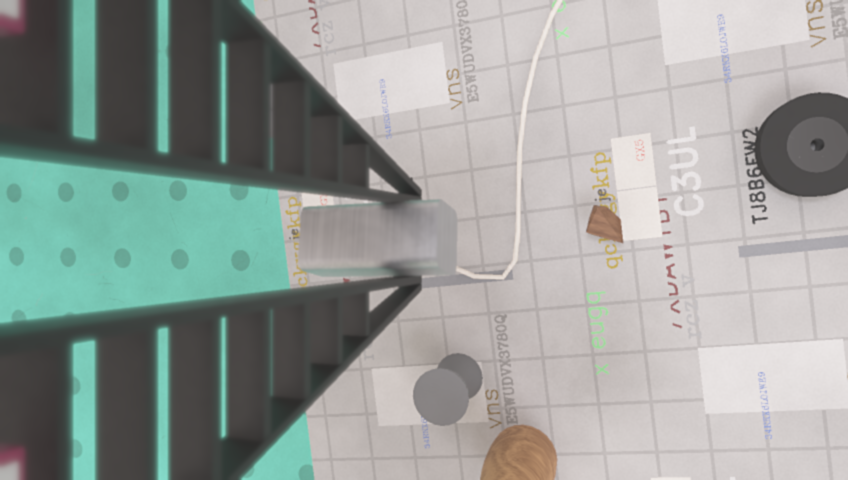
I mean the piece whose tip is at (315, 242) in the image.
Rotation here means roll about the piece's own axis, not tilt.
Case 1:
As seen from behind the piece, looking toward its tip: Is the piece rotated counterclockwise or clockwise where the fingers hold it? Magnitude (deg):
Clockwise, 10.9 degrees
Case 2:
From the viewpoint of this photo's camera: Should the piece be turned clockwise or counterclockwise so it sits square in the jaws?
Counterclockwise
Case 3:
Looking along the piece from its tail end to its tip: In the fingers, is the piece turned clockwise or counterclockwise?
Clockwise
